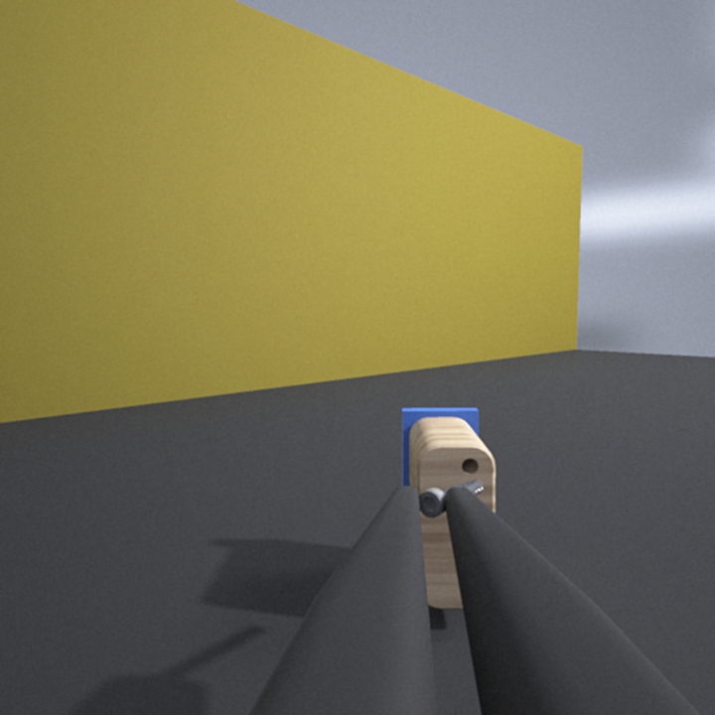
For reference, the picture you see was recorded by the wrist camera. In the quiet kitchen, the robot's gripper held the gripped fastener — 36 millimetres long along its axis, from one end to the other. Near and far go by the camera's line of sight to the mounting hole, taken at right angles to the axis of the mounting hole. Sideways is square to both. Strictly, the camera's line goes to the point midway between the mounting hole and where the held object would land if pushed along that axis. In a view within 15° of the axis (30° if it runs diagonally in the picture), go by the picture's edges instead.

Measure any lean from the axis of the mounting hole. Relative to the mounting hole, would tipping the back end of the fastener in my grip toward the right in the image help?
Yes

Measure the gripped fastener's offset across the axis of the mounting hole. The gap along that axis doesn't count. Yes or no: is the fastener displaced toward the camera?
No

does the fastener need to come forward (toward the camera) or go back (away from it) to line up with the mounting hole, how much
forward, 2.8 mm

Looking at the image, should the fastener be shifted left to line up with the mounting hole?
No

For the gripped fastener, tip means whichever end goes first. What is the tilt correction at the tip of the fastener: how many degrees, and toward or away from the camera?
27° toward the camera
